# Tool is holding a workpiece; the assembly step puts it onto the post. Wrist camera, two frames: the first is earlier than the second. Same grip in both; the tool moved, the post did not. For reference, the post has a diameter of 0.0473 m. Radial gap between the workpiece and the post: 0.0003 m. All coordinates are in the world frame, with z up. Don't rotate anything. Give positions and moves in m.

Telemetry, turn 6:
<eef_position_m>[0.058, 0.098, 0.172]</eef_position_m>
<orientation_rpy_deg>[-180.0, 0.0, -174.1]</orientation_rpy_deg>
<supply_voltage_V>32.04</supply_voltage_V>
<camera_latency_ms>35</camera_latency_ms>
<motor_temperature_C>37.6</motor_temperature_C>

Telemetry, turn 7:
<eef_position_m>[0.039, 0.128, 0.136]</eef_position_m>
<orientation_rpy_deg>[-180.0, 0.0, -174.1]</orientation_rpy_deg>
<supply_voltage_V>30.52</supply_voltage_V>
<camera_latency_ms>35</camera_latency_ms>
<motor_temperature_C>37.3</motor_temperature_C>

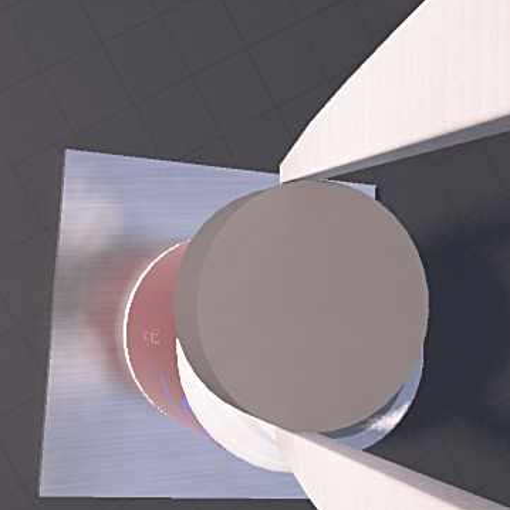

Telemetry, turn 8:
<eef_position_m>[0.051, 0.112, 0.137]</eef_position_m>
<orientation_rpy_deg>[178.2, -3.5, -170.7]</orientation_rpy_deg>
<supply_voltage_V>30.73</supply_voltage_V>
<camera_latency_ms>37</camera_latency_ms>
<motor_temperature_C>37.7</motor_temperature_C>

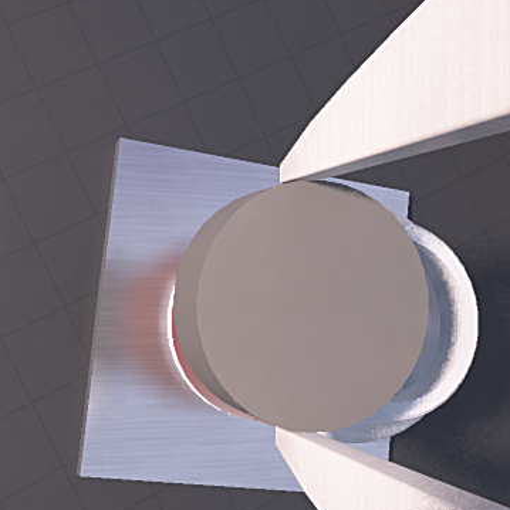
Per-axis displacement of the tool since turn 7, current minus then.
[0.012, -0.016, 0.001]
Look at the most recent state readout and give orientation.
[178.2, -3.5, -170.7]
